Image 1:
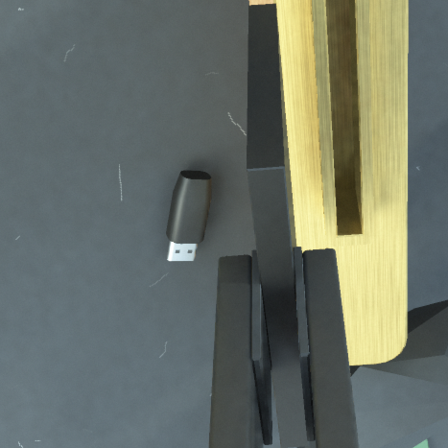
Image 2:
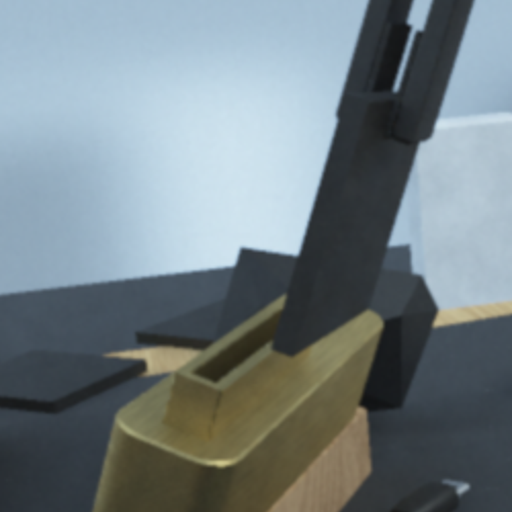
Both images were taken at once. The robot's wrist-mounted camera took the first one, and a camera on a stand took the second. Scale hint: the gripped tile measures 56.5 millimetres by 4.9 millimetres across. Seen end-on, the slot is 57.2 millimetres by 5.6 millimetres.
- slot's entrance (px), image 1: (345, 118)
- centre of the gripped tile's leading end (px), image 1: (275, 140)
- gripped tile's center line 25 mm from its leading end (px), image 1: (278, 216)
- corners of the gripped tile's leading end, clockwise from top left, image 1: (248, 4), (276, 2), (297, 250), (274, 252)
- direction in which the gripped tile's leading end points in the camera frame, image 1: [-0.07, -0.61, 0.79]
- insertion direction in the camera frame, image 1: [-0.05, -0.54, 0.84]
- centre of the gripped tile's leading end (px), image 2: (323, 328)
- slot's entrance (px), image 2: (255, 339)
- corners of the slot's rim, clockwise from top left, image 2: (190, 372), (288, 302), (309, 310), (215, 382)
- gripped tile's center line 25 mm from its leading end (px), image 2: (356, 219)
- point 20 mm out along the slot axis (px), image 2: (278, 256)
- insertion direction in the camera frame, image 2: [-0.27, 0.90, 0.35]
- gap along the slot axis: 8.3 mm
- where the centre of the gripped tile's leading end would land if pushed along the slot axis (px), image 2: (313, 362)
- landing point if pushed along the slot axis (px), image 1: (275, 122)
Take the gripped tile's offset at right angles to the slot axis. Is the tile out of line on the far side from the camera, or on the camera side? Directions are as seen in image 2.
On the camera side, 3.8 mm.
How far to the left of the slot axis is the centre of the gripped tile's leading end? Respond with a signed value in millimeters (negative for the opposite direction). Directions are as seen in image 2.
-13.8
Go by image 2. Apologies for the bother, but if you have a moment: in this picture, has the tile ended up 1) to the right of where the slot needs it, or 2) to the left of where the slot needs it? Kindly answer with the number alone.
1
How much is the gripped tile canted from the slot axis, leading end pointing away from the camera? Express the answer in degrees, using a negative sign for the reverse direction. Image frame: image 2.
-5
